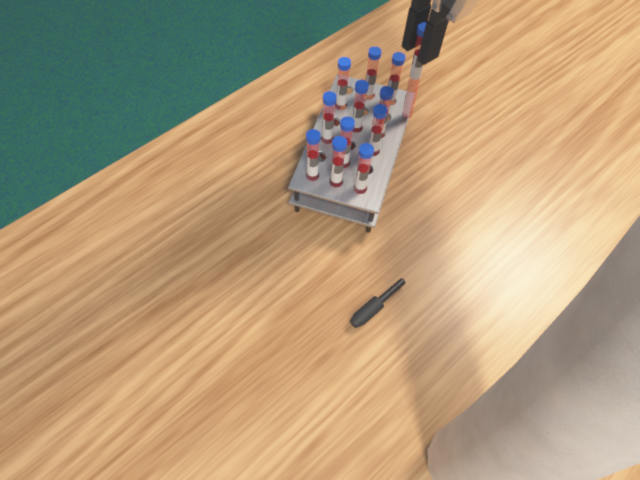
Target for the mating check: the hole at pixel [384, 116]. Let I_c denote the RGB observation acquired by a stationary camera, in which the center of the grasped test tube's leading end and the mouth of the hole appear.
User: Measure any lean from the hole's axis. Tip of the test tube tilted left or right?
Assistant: Right
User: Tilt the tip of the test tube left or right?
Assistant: Left
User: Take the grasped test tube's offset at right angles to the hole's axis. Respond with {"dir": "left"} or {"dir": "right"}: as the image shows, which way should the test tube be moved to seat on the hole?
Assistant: {"dir": "left"}
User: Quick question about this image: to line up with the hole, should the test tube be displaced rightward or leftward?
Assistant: It should be displaced leftward.
